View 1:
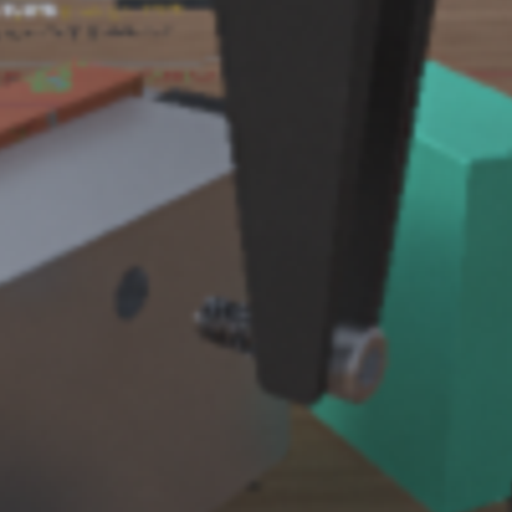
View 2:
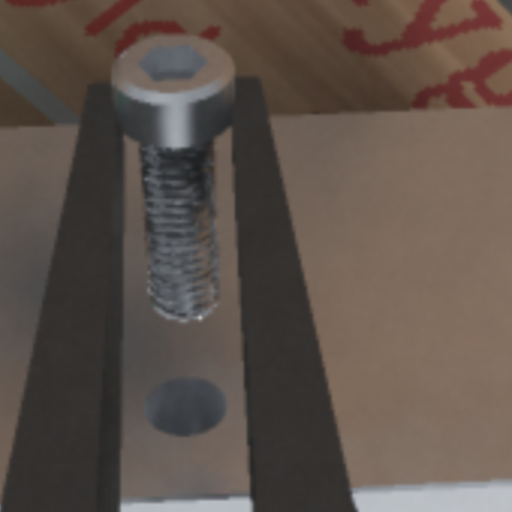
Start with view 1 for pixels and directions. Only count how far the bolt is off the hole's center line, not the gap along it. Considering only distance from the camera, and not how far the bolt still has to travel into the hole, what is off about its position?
It is too close to the camera
